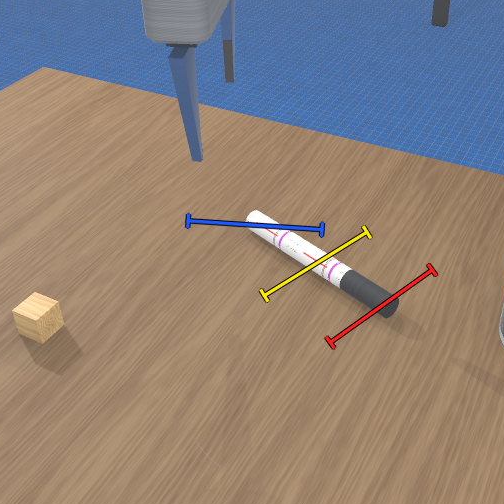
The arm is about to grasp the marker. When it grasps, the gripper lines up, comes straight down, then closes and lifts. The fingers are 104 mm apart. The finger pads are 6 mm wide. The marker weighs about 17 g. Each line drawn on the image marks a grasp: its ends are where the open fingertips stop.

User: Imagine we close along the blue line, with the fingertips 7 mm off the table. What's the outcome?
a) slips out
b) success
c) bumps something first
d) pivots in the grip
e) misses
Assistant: a
